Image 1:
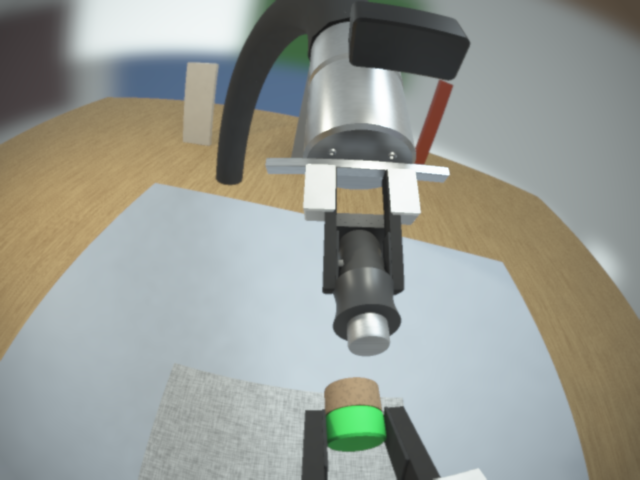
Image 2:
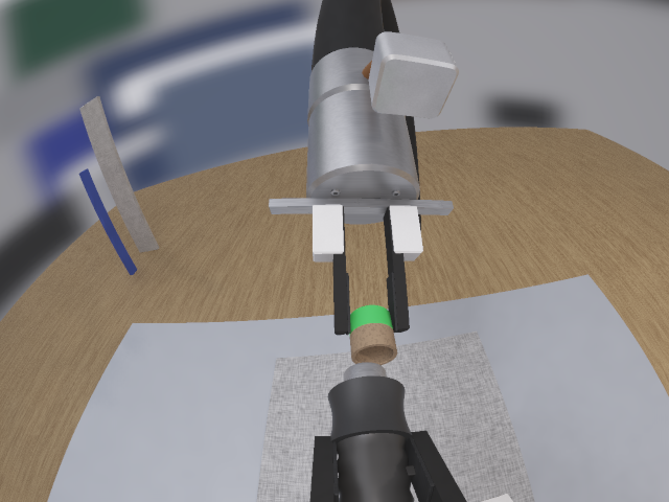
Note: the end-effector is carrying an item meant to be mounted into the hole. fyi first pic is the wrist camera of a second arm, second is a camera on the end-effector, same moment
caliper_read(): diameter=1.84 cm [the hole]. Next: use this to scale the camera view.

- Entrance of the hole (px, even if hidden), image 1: [351, 390]
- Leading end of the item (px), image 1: [369, 346]
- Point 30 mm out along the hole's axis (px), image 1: [346, 336]
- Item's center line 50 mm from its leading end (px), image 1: [360, 265]
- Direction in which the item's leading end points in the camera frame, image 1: [-0.03, 0.61, -0.79]
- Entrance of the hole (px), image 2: [374, 356]
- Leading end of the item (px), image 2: [364, 373]
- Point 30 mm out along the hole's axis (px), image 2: [382, 414]
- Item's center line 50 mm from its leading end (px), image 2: [374, 491]
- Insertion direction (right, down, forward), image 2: [-0.04, -0.64, 0.77]
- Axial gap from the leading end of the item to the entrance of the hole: 0.0147 m
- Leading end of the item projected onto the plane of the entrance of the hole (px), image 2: [361, 344]
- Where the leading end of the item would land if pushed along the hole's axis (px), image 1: [373, 376]
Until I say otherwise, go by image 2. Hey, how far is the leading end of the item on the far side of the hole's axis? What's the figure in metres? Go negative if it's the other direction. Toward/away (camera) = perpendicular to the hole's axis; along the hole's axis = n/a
-0.0123
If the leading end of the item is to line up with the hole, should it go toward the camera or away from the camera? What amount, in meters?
Away, 0.0123 m
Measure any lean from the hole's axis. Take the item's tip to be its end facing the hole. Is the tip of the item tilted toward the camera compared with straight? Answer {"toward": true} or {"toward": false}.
{"toward": false}
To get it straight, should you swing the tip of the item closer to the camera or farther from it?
closer
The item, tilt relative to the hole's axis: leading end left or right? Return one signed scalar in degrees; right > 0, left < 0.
0
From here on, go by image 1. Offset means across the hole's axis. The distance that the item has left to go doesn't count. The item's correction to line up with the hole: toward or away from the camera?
Away
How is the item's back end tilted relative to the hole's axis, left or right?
Right
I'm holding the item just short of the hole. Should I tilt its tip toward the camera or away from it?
Toward the camera.
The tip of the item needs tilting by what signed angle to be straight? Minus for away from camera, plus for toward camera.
+7°
